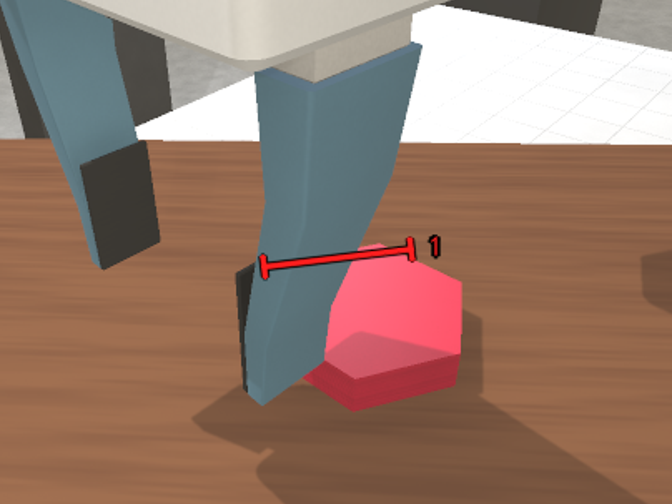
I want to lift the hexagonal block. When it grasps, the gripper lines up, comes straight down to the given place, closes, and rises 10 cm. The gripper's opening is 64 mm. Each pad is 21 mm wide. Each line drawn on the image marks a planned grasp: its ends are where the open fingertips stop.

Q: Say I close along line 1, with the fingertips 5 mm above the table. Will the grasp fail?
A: Yes.
